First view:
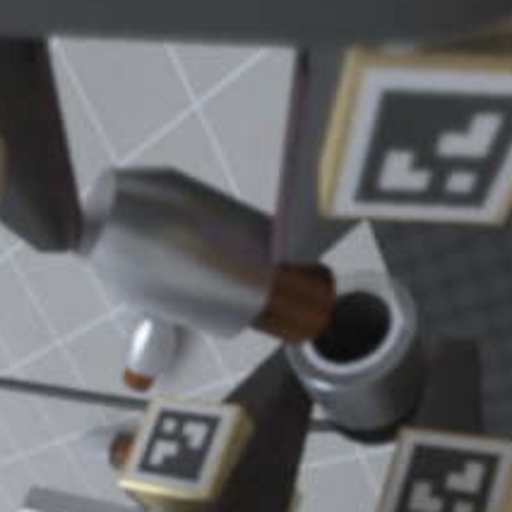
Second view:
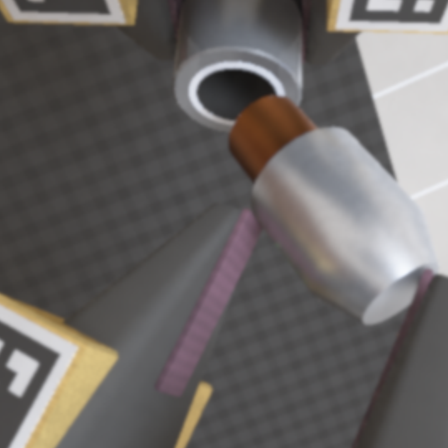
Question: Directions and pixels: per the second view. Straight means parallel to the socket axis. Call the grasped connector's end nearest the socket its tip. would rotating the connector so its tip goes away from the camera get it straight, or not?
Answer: no

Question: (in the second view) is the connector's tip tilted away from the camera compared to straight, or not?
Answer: yes

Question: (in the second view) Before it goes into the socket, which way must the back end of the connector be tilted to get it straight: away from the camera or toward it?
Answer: The back end must be tilted 14° away from the camera.

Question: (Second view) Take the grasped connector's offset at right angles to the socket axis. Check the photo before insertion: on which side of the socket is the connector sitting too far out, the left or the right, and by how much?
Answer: The right, 4 mm

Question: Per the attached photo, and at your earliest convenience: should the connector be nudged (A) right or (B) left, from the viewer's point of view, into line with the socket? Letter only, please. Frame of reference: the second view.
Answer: B

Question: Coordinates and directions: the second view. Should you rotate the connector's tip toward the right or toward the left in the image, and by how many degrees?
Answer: Toward the right, 31°

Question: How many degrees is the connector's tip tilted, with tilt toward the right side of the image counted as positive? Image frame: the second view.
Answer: -31°
